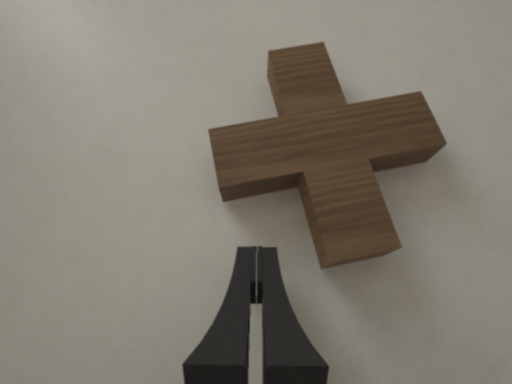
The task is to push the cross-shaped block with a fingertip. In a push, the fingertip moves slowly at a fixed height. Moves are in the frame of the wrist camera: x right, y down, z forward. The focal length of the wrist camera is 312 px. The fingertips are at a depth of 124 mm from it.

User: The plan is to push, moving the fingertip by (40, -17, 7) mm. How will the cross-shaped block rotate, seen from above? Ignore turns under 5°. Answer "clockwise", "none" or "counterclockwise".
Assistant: counterclockwise
